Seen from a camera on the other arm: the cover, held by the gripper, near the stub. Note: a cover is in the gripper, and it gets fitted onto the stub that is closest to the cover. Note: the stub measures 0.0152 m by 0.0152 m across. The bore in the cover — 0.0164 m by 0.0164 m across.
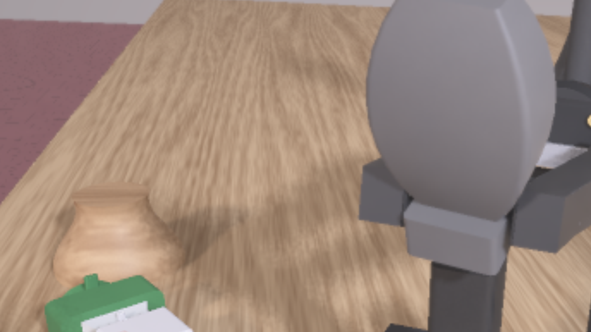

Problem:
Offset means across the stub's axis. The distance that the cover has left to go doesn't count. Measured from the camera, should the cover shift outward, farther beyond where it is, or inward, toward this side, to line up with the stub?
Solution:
Outward

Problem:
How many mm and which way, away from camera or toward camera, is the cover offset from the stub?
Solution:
6.4 mm toward the camera.

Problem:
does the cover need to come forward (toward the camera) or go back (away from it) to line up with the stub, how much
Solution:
back, 6.4 mm

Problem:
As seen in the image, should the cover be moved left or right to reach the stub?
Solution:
Right

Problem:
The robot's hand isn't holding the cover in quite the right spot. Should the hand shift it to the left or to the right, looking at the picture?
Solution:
It should shift it to the right.

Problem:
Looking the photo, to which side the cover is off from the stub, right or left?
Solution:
Left

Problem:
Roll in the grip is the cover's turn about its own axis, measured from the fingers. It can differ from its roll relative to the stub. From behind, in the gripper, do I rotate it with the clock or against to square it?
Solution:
against

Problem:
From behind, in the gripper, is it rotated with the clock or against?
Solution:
with

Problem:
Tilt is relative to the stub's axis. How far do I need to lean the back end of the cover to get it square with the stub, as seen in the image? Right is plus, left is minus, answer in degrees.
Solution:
4°

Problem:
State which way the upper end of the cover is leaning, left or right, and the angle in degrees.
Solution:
Left, 4 degrees

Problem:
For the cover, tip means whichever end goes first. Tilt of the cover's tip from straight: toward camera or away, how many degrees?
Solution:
Away, 17°

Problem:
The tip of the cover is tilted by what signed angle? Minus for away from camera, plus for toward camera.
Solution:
-17°

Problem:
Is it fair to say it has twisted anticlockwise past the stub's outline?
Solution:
No
